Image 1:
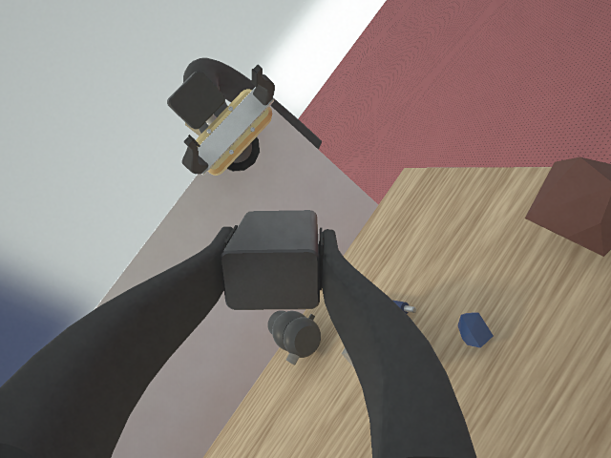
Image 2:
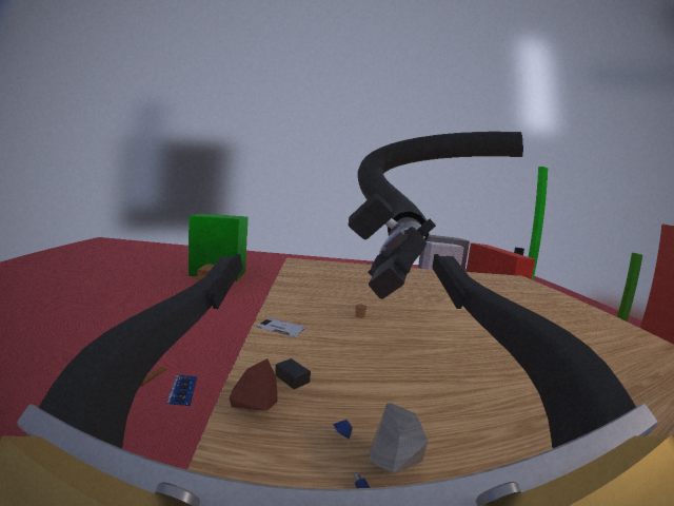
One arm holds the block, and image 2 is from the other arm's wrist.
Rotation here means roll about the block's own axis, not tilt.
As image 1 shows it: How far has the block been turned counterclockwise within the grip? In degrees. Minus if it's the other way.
3
